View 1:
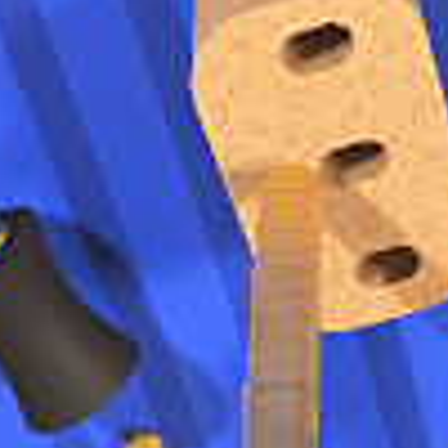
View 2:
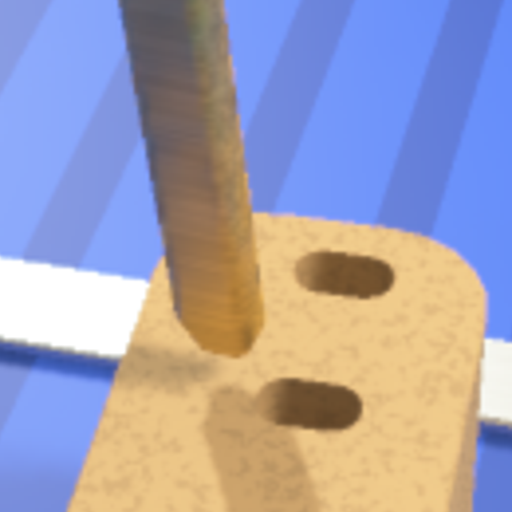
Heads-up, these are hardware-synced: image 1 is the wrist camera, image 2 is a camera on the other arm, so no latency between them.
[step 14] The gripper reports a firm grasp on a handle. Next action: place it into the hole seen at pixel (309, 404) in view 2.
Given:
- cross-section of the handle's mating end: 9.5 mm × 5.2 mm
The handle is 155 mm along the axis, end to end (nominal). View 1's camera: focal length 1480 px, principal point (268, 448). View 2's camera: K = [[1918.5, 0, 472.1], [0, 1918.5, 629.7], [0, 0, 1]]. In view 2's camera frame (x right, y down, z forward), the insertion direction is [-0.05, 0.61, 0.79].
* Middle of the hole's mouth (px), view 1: (354, 163)
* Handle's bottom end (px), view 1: (291, 173)
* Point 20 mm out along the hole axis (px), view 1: (363, 227)
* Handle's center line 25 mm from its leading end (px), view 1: (288, 260)
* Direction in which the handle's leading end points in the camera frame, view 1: [0.03, -0.64, 0.77]
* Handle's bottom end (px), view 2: (224, 344)
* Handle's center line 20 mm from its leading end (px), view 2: (200, 189)
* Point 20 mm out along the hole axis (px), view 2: (305, 255)
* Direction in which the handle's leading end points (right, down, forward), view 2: [0.01, 0.61, 0.79]
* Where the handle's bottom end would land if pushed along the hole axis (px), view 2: (226, 369)
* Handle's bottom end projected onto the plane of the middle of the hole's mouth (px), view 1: (291, 162)
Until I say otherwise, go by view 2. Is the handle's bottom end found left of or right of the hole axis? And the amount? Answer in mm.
8.2 mm left
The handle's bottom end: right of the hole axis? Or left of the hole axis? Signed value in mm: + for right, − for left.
-8.2
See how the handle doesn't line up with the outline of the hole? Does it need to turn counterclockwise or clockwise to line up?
counterclockwise
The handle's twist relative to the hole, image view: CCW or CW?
CW
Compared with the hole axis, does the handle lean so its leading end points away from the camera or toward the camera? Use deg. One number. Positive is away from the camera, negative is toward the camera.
-0.6
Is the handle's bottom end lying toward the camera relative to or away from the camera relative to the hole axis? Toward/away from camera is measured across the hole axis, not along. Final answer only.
Away
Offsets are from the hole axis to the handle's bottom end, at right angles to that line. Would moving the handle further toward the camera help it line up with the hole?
Yes
